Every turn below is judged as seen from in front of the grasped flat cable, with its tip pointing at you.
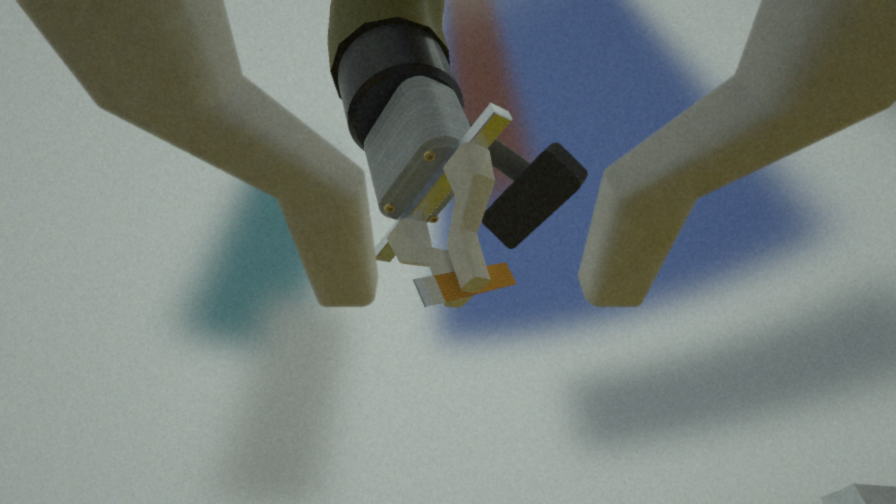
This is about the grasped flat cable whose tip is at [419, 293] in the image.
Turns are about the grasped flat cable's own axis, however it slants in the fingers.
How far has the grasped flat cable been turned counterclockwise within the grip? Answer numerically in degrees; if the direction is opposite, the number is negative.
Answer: -7.1
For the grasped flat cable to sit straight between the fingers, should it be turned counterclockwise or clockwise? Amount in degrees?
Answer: counterclockwise, 7.1°
